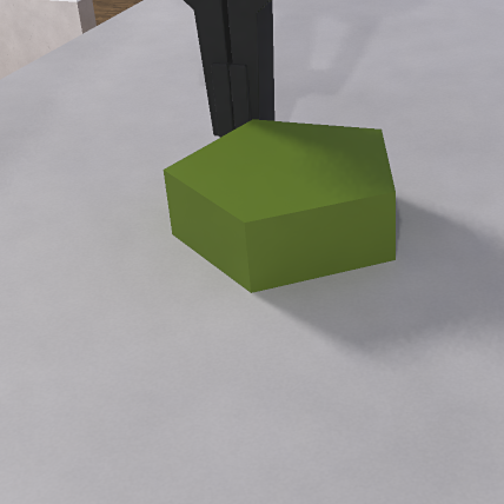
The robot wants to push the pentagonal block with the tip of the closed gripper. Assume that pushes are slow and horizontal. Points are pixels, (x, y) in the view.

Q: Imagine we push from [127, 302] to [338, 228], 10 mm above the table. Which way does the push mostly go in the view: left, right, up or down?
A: right

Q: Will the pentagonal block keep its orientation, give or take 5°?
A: No
